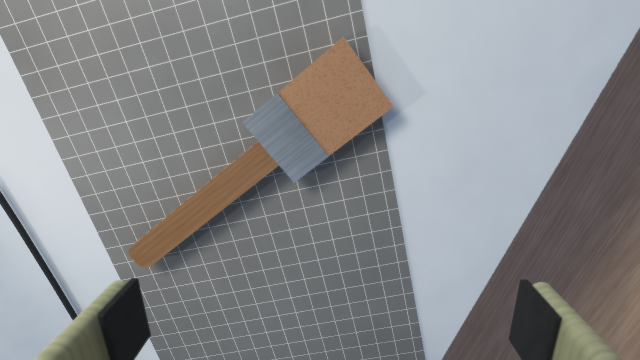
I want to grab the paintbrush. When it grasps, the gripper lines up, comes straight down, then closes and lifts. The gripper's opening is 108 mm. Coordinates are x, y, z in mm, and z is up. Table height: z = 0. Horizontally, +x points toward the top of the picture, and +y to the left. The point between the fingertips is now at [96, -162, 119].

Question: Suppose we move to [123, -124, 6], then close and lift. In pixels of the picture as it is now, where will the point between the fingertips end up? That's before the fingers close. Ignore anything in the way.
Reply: [264, 137]

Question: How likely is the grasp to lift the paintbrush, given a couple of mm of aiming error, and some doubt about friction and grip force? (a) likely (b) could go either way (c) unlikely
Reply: c
